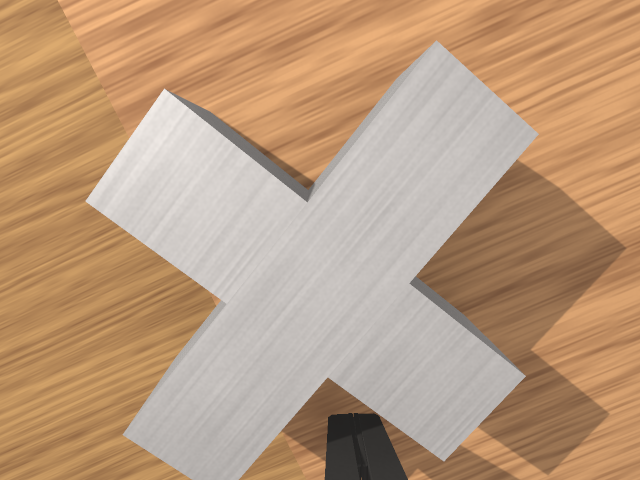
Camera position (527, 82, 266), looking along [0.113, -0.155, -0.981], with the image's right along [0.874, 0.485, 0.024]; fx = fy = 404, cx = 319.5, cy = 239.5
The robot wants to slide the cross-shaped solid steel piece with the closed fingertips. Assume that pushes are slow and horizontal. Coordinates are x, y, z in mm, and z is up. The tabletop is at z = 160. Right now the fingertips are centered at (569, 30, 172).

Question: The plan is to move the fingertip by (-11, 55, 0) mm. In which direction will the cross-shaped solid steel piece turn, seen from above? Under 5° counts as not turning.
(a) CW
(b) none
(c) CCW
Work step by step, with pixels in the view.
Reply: The push goes from (352, 419) to (427, 217).
In the view, it goes mostly up.
The center of mass is at (316, 270). Projected to the push's height, it's at (316, 265).
The push's line passes right of the center of mass.
Pushing up, right of the center of mass, turns it counterclockwise.
Answer: c

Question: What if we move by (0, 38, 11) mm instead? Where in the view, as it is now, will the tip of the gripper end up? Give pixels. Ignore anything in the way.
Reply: (445, 313)

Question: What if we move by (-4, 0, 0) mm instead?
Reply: (340, 413)
